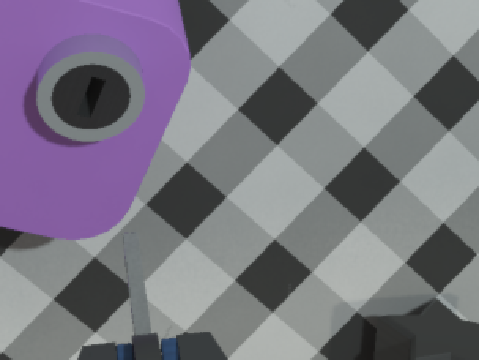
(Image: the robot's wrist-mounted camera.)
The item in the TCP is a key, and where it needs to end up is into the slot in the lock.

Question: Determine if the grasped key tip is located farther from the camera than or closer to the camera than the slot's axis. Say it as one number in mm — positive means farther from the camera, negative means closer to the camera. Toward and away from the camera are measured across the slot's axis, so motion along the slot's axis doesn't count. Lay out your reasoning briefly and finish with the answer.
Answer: Tip at (129,238), slot at (91,97)
Gap along the axis ≈ 32.1 mm
Pushed straight in, it lands at (117,106)
Its miss has a component of 11.5 px farther from the camera
Scale that way ≈ 4.68 px/mm
Offset = 11.5 / 4.68 = 2.5 mm
So: +2.5

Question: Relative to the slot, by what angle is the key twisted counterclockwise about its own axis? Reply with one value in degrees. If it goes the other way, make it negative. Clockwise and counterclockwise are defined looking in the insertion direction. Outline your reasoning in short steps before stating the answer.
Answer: Across its tip, its midline runs from (122,239) to (137,237)
Matched to the slot, that would run from (123,237) to (136,240)
So it's rolled about 24° counterclockwise
So: +24

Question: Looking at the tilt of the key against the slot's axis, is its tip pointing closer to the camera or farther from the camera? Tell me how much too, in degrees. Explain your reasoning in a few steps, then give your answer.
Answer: If it were straight, the key would be seen about 44° from end-on
It's seen about 44° from end-on
Its back end leans 44 - 44 = 0°
So: 0 deg

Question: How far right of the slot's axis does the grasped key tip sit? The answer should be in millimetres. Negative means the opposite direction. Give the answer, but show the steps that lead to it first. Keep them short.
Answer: Tip at (129,238), slot at (91,97)
Gap along the axis ≈ 32.1 mm
Pushed straight in, it lands at (117,106)
Its miss has a component of 25.3 px right
Scale that way ≈ 5.69 px/mm
Offset = 25.3 / 5.69 = 4.4 mm
So: +4.4

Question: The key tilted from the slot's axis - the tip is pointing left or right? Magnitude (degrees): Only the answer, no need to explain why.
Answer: 1 deg left

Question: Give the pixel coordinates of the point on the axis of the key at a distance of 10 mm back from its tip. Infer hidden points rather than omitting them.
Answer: (136,291)

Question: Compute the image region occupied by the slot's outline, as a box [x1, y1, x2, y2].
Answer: [76, 76, 106, 117]

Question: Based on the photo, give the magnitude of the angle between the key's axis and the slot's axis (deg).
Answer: 1
